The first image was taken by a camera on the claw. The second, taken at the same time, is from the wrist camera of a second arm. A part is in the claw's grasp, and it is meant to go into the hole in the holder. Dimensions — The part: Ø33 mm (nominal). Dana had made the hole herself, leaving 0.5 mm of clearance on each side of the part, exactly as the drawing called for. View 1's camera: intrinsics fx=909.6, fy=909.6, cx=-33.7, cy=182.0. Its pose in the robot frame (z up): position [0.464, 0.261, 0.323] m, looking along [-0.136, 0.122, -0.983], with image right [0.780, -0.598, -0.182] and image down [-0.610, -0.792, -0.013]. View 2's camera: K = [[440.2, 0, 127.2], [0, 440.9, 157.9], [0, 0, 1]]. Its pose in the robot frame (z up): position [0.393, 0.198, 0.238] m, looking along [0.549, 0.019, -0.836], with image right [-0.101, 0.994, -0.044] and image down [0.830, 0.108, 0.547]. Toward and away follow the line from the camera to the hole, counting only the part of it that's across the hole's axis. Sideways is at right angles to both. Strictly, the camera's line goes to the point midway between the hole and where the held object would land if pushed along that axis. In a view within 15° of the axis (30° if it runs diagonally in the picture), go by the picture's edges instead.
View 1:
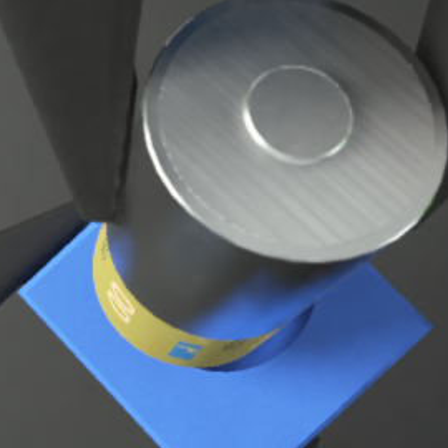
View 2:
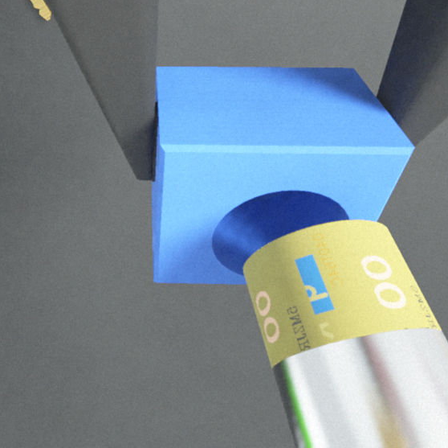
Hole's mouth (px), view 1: (220, 276)
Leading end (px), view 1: (188, 272)
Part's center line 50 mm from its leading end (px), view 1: (268, 156)
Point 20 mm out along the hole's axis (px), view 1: (240, 276)
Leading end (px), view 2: (312, 253)
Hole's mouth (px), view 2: (279, 238)
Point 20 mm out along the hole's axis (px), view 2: (301, 310)
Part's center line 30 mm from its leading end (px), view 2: (371, 398)
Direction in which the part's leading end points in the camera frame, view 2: [-0.13, -0.80, 0.59]
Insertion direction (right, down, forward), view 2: [0.03, -0.63, 0.77]
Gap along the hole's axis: 7.9 mm
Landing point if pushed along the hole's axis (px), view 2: (303, 227)
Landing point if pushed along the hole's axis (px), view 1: (183, 272)
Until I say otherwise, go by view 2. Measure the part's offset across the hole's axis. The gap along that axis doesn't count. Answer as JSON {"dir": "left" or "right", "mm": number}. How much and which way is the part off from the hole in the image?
{"dir": "right", "mm": 6.3}
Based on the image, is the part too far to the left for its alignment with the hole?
No
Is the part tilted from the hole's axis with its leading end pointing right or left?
Left
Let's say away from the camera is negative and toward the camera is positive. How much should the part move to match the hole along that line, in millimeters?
-1.8 mm
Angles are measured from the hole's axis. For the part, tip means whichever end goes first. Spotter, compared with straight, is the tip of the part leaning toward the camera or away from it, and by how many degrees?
Toward the camera, 17°
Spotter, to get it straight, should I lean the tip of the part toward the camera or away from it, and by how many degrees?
Away from the camera, 17°
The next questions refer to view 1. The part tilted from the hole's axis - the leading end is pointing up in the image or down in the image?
Down
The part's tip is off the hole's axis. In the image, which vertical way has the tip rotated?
Down
